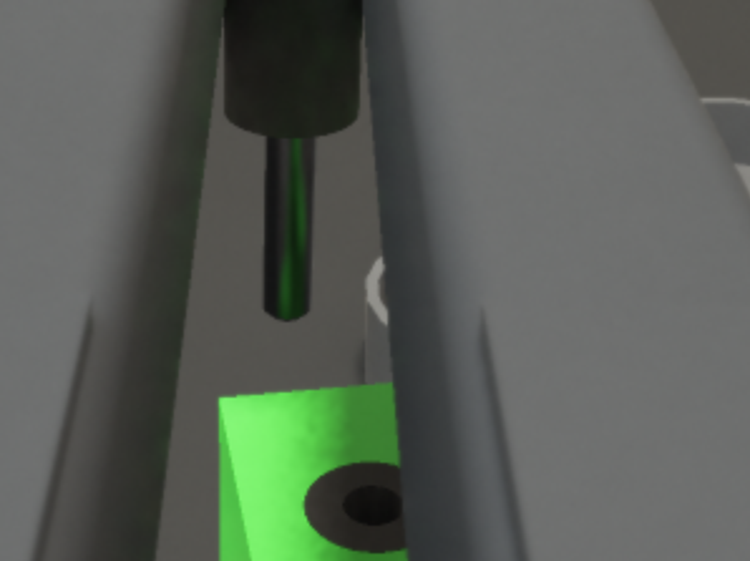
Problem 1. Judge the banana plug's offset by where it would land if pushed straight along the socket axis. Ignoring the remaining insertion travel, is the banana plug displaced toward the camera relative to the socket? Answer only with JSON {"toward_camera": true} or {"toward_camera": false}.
{"toward_camera": false}
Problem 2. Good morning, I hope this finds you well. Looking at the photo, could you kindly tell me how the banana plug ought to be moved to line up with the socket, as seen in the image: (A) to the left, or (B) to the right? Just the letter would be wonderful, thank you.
B
